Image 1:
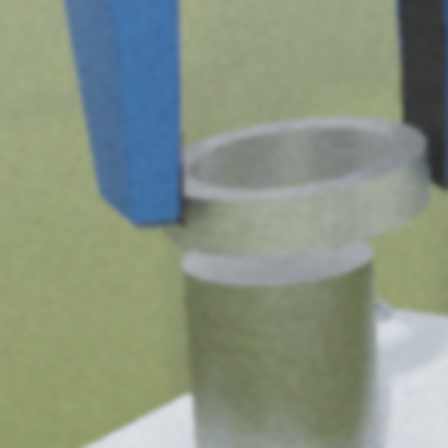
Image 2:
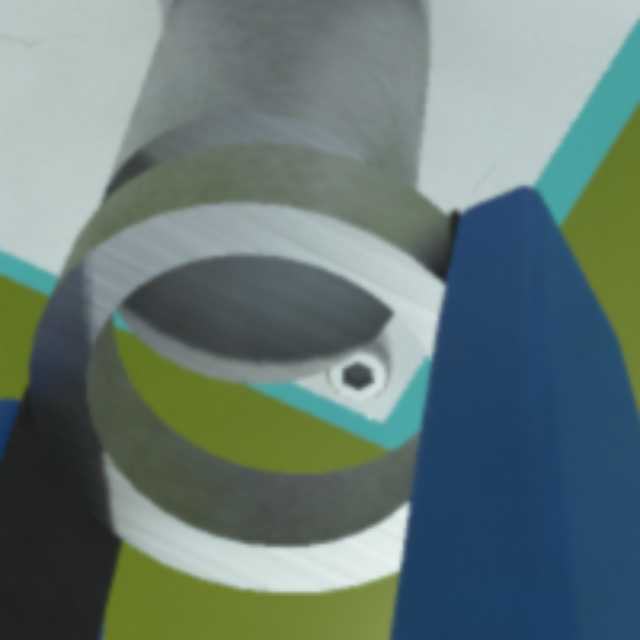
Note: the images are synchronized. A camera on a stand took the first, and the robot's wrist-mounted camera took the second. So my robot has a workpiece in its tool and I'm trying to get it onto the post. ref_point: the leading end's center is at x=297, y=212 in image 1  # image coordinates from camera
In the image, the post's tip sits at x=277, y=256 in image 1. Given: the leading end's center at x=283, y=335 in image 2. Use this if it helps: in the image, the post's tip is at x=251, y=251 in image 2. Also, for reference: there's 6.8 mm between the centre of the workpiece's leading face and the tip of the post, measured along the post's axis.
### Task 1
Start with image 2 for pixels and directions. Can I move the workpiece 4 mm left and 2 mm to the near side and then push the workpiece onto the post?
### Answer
No. Tilt the workpiece's back end 3° right and 3° to the near side, pivoting on its leading end. Then make that move, and slide it straight on.
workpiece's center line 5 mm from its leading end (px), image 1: x=292, y=176
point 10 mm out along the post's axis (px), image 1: x=273, y=184
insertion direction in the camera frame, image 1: [0.07, 0.93, 0.36]
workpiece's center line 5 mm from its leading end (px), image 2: x=271, y=380
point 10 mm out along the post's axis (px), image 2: x=233, y=332
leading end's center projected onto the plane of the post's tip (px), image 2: x=293, y=281
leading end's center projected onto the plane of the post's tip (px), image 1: x=299, y=262
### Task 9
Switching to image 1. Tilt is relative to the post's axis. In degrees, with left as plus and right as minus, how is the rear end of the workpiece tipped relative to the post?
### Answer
+4°
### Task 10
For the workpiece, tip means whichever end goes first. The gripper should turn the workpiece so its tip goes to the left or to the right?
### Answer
So the tip goes to the left.
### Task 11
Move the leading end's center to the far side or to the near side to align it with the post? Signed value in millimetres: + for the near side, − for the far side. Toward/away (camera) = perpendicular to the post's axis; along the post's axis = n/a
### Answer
-3
